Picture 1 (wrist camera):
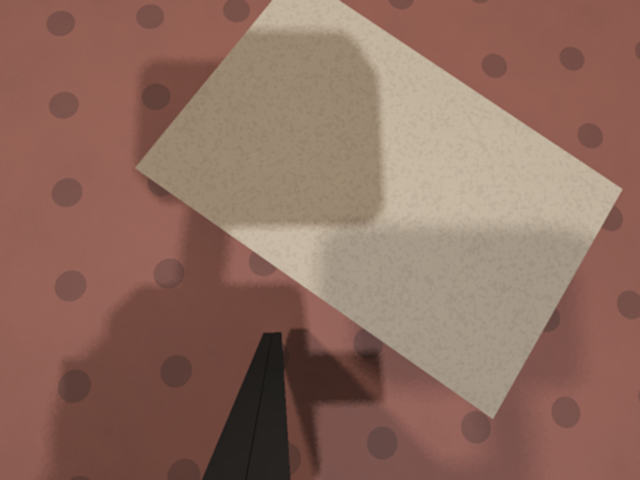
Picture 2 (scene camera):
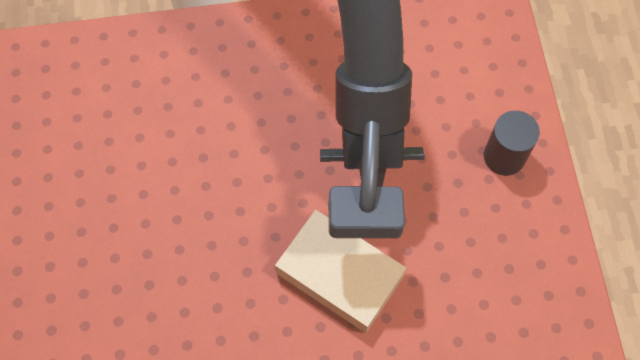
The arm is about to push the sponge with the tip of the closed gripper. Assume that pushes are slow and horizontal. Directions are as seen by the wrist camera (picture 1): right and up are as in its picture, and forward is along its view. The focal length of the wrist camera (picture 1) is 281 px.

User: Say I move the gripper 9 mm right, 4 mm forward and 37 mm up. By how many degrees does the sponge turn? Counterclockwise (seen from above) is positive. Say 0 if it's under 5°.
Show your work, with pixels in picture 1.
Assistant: The push goes from (274, 345) to (304, 221).
In picture 1, it goes mostly up.
The center of mass is at (373, 194). Projected to the push's height, it's at (370, 198).
The push's line passes left of the center of mass.
Pushing up, left of the center of mass, turns it clockwise.
Answer: -15
